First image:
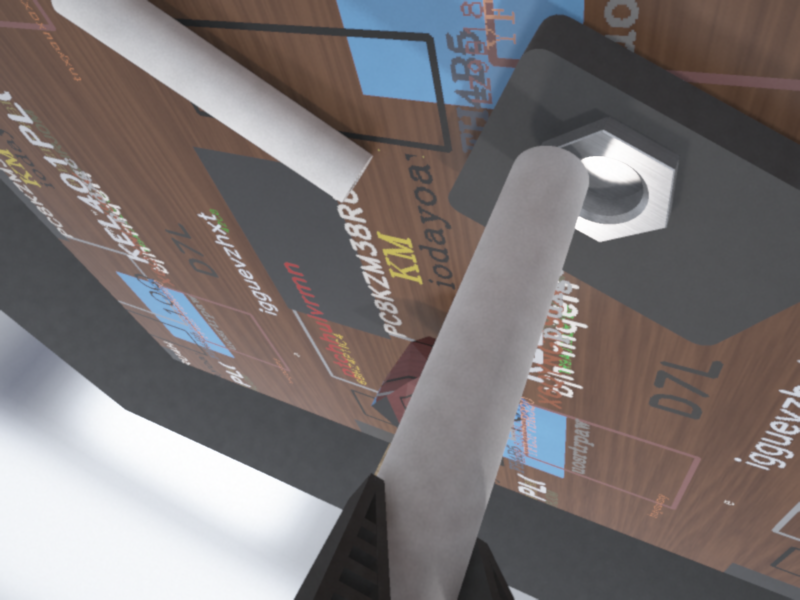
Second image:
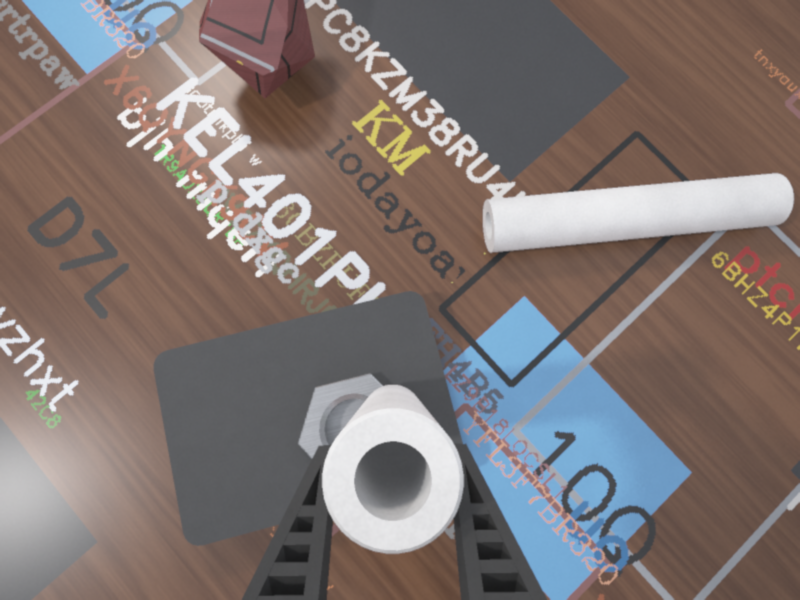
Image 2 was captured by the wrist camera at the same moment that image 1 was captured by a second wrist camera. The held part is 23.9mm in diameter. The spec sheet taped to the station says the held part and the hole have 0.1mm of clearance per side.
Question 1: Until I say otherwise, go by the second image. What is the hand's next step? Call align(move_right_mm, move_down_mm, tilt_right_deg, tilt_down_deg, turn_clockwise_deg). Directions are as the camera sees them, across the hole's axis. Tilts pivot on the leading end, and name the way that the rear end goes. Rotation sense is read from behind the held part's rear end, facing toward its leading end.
align(-15.3, 5.5, 1, -4, 0)
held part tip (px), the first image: (549, 177)
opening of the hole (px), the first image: (601, 192)
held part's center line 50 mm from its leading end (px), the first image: (503, 299)
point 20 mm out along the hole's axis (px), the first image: (582, 238)
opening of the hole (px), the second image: (354, 428)
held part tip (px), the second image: (392, 414)
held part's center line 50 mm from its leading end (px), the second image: (392, 427)
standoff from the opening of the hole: 4 mm
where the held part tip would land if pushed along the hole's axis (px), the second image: (392, 414)
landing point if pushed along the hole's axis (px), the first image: (553, 169)

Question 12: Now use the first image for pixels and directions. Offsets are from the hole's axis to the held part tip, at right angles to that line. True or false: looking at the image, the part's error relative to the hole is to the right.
False

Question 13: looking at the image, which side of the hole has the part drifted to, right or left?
left

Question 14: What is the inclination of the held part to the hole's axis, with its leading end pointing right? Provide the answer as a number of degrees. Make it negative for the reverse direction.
-3

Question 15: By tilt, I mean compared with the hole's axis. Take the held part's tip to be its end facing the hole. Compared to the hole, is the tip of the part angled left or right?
Left.
